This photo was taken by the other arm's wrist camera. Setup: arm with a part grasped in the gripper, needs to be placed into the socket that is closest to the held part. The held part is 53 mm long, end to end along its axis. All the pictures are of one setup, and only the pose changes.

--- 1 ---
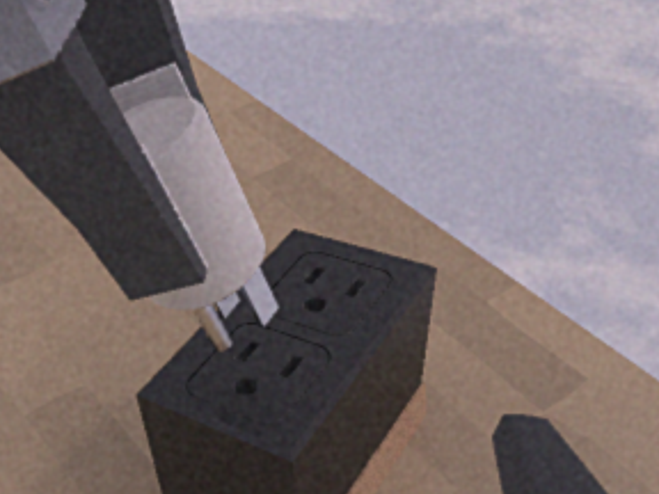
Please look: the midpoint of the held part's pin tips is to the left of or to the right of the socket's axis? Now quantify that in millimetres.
left, 4 mm
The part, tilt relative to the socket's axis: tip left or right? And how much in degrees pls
right, 17°
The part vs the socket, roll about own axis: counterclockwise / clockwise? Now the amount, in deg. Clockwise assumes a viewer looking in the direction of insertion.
clockwise, 5°

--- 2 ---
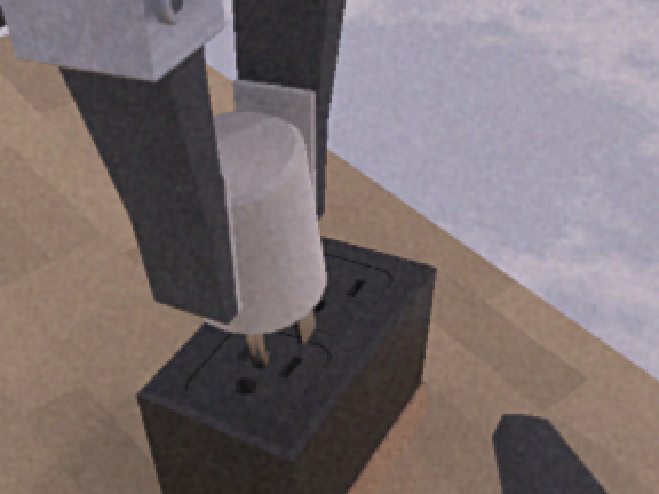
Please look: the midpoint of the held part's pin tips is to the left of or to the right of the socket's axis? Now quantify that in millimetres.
right, 4 mm
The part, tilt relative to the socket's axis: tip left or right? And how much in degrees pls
right, 7°
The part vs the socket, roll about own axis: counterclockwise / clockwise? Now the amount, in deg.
counterclockwise, 2°

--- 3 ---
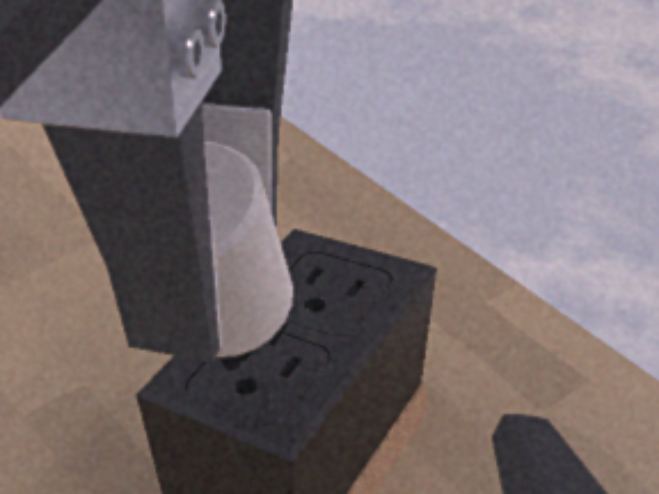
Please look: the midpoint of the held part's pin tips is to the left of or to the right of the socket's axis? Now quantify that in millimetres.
left, 3 mm
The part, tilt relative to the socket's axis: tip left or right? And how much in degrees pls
right, 9°
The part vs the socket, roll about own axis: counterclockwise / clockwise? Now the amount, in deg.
clockwise, 2°

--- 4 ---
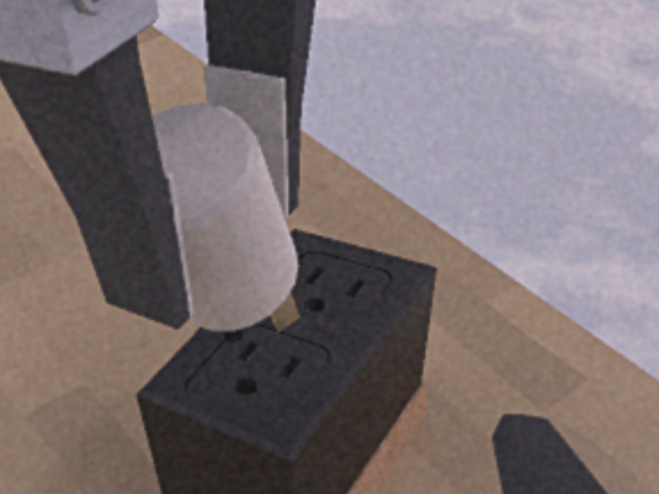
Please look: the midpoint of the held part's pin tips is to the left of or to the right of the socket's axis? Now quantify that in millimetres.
0 mm
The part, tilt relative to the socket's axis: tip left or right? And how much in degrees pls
right, 12°
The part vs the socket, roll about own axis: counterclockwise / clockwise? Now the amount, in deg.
clockwise, 27°

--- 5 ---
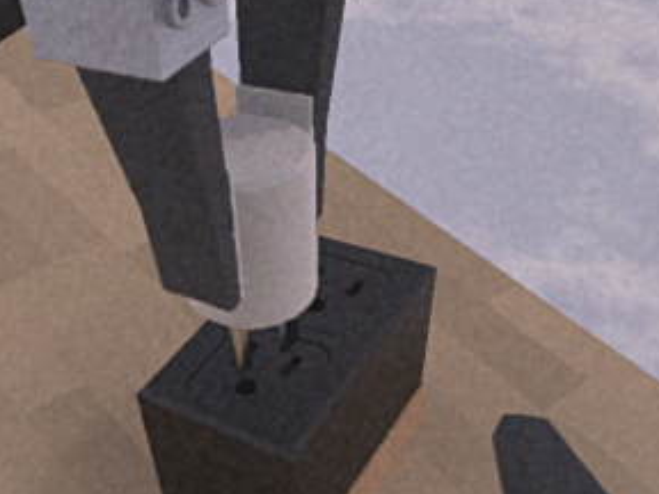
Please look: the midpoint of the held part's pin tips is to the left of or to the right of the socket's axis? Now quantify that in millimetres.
0 mm
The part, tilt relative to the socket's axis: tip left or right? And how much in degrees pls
0°
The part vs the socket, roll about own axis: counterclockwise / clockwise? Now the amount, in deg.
0°

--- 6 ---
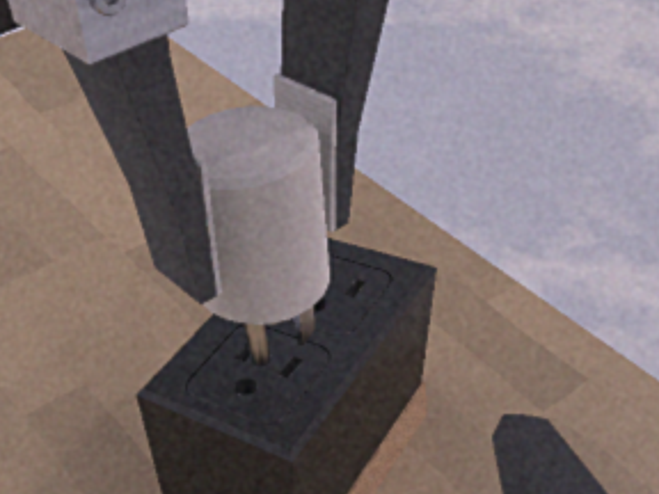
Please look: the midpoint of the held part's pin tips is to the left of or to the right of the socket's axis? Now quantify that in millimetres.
right, 4 mm
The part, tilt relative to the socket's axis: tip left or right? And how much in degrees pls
right, 4°
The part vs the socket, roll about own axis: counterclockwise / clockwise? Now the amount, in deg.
counterclockwise, 2°

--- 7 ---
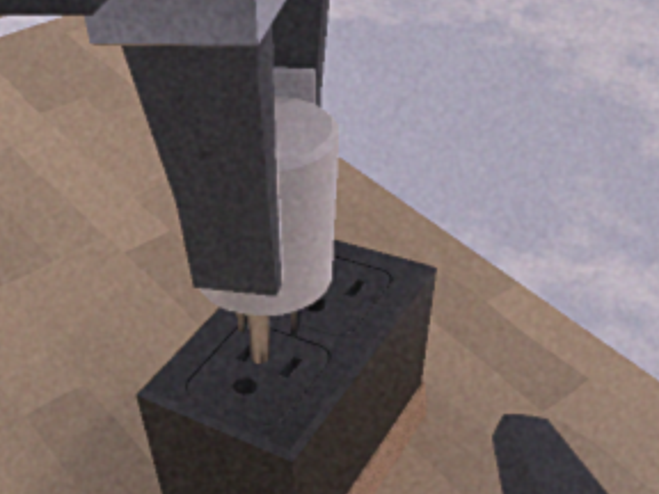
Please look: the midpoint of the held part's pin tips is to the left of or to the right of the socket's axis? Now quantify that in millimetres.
right, 2 mm
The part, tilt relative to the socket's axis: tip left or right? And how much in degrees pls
left, 2°
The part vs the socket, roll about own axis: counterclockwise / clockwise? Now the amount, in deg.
counterclockwise, 20°

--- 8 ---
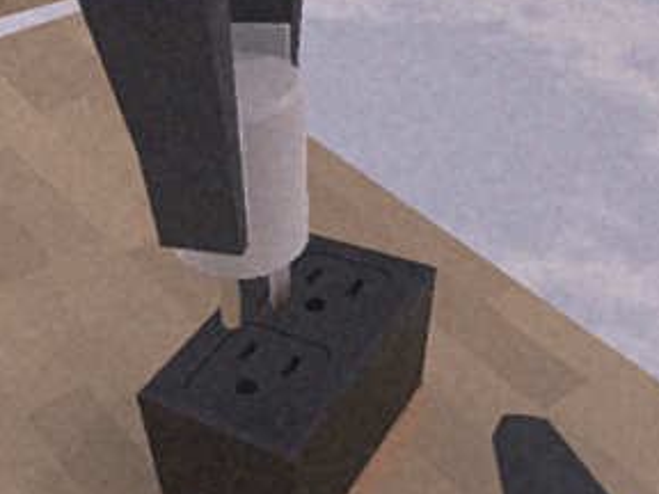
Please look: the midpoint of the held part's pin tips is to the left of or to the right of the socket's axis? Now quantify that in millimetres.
left, 2 mm
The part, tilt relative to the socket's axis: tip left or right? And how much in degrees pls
0°
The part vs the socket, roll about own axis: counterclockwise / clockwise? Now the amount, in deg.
counterclockwise, 1°
